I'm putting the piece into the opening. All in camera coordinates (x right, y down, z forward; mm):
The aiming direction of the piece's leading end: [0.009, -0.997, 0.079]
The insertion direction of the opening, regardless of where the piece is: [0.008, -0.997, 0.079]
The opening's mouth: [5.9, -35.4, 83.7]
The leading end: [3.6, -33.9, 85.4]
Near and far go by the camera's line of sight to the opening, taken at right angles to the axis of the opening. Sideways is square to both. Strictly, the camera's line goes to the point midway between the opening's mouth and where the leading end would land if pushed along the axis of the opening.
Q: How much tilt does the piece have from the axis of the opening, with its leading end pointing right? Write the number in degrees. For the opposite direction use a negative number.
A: 0.1
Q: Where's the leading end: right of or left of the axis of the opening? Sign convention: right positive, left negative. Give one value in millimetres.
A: -2
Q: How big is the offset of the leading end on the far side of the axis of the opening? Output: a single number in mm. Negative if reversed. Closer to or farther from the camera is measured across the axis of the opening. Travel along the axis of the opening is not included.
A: 2
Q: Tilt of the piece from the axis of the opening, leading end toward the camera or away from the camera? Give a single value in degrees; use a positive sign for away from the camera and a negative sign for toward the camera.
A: 0.0
